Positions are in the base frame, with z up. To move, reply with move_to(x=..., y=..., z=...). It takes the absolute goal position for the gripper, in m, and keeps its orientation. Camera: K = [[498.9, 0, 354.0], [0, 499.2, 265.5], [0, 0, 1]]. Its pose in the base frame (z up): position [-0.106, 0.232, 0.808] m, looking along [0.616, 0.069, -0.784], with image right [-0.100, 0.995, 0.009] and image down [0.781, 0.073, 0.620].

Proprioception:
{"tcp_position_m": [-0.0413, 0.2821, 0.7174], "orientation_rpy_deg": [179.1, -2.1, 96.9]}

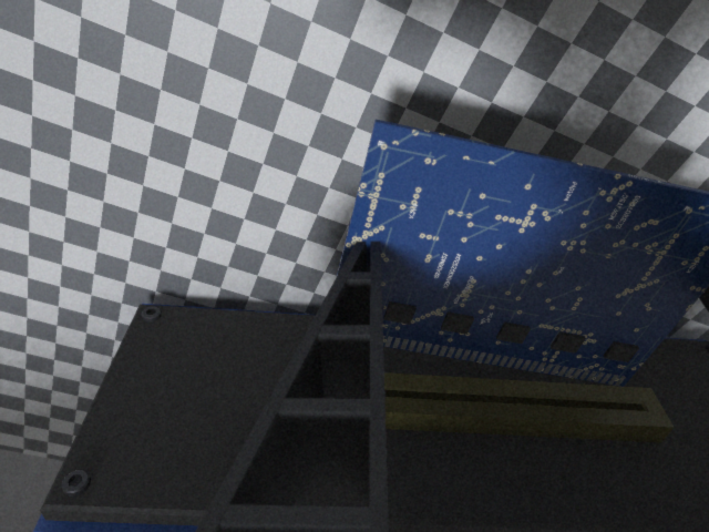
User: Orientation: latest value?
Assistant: [179.1, -2.1, 96.9]
